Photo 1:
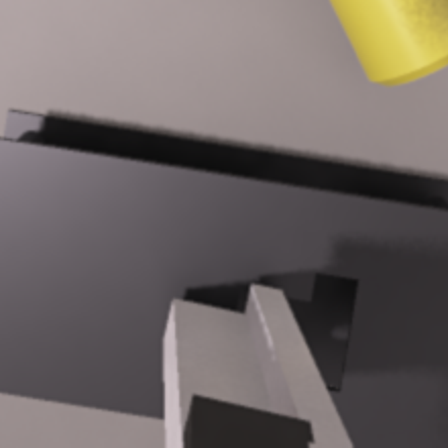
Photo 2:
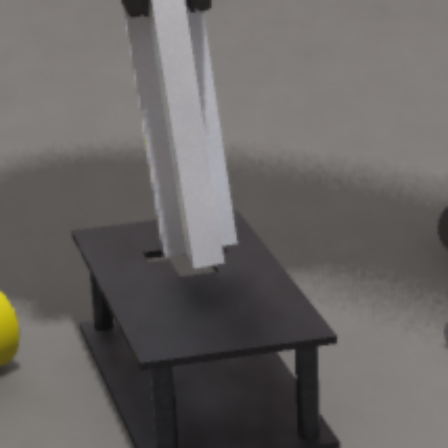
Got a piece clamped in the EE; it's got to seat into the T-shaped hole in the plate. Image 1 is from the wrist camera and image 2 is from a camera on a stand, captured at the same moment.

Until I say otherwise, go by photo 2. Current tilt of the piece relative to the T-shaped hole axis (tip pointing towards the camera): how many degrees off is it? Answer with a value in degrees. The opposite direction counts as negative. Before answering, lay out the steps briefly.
Tip at [203, 254]
50 mm back along its center line: [170, 42]
If it were straight, that would be at [191, 41]
The difference has a component of 1.1 px further from the camera
At about 1.07 px/mm, that's 1.1 / 1.07 = 1.0 mm
Its tail end leans asin(1.0 / 50) = 1° that way, so its tip points nearer to the camera
Answer: 1

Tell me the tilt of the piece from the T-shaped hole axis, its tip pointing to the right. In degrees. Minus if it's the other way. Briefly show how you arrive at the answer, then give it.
Tip at [203, 254]
50 mm back along its center line: [170, 42]
If it were straight, that would be at [191, 41]
The difference has a component of 21.2 px to the left
At about 4.52 px/mm, that's 21.2 / 4.52 = 4.7 mm
Its tail end leans asin(4.7 / 50) = 5° that way, so its tip points to the right
Answer: 5

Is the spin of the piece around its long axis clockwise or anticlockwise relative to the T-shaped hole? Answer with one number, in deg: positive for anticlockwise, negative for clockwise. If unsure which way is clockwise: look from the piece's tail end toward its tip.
-4

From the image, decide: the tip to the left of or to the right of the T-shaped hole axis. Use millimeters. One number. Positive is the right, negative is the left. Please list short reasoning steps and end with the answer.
Tip at [203, 254], T-shaped hole at [190, 260]
Gap along the axis ≈ 5.6 mm
Pushed straight in, it lands at [205, 277]
Its miss has a component of 13.3 px to the right
Scale that way ≈ 4.23 px/mm
Offset = 13.3 / 4.23 = 3.1 mm
Answer: 3.1

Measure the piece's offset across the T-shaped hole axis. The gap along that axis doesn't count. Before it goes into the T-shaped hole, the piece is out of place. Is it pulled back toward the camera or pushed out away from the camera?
Pulled back

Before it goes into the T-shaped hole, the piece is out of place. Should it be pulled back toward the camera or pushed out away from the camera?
Pushed out
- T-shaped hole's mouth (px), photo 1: [292, 326]
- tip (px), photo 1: [219, 331]
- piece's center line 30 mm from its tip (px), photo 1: [232, 396]
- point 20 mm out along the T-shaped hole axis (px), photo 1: [302, 376]
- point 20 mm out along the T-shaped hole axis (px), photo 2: [186, 180]
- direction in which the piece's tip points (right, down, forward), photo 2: [0.15, 0.90, 0.40]
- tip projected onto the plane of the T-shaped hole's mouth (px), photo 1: [219, 318]

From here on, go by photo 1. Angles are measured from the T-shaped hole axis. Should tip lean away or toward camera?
toward

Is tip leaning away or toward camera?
away

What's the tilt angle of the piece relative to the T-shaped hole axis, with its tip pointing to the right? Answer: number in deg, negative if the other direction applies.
-4
